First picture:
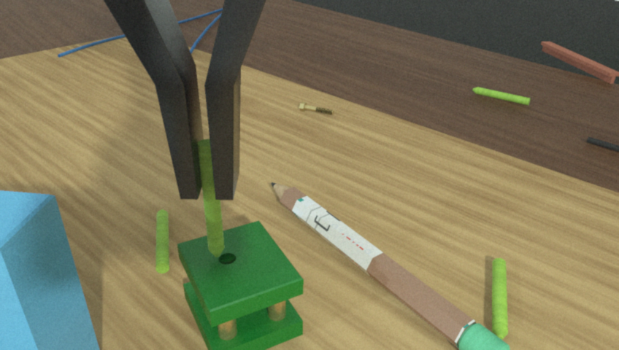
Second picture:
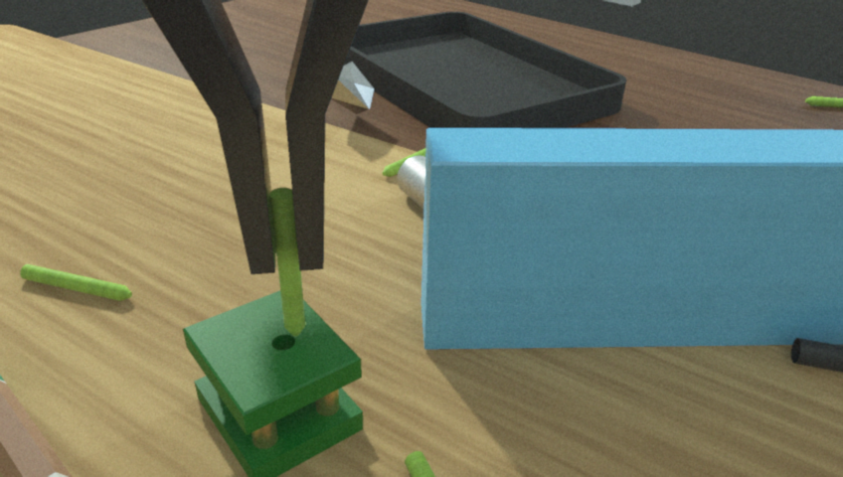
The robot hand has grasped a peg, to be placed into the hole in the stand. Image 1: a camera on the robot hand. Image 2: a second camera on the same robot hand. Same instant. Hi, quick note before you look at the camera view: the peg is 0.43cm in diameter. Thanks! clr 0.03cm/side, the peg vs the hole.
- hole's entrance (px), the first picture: [227, 258]
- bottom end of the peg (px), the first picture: [217, 255]
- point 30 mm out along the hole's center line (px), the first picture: [219, 164]
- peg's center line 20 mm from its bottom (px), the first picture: [211, 192]
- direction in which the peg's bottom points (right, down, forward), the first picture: [-0.01, 0.88, 0.47]
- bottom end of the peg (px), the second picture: [295, 333]
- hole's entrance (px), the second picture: [283, 342]
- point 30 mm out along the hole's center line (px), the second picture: [269, 219]
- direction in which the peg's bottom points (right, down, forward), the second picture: [-0.03, 0.82, 0.58]
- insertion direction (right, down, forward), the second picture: [-0.02, 0.84, 0.55]
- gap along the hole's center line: 1.6 mm
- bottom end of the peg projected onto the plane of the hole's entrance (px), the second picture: [296, 339]
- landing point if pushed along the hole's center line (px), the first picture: [217, 259]
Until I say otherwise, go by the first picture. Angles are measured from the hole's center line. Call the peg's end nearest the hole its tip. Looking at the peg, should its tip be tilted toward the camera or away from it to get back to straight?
away
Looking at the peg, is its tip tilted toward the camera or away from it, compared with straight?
toward
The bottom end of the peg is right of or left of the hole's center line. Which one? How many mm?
2.7 mm left
